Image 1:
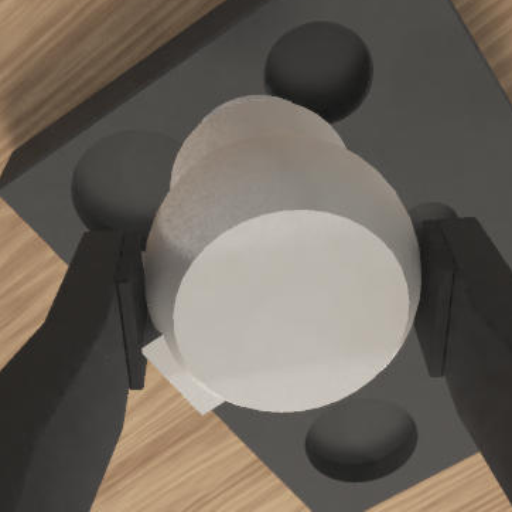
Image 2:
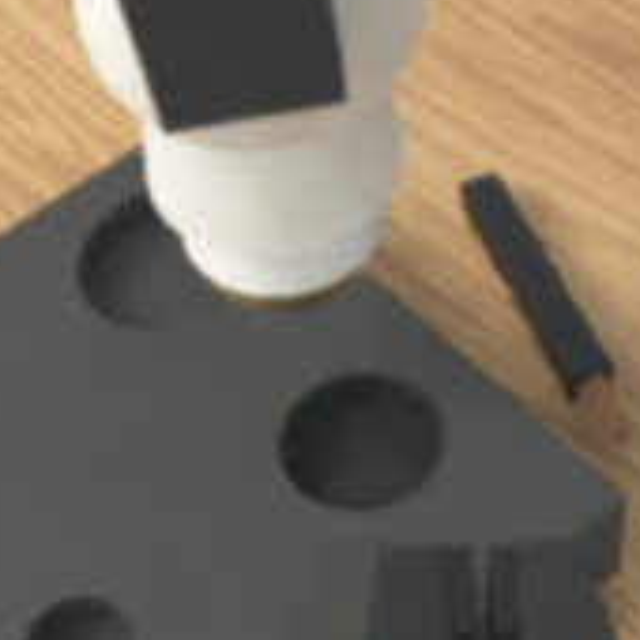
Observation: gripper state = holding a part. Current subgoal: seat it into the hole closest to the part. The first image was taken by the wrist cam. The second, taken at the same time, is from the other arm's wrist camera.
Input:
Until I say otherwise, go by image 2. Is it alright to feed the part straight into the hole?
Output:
Not yet. Swing the part's back end 3 degrees left and 3 degrees farther from the camera, pivoting on its tip. Shift the part 5 mm right and 20 mm closer to the camera. Then guide it straight in.
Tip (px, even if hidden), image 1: [254, 149]
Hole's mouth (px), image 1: [318, 75]
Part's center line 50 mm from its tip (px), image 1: [276, 246]
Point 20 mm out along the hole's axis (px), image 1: [327, 102]
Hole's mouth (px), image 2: [362, 438]
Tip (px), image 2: [288, 250]
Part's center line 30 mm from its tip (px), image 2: [271, 125]
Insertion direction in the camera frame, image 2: [0.06, 0.55, 0.83]
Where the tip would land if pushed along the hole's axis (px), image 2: [314, 359]
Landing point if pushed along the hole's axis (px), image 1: [249, 102]
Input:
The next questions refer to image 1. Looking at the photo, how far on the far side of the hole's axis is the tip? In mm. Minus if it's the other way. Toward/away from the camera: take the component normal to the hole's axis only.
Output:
4
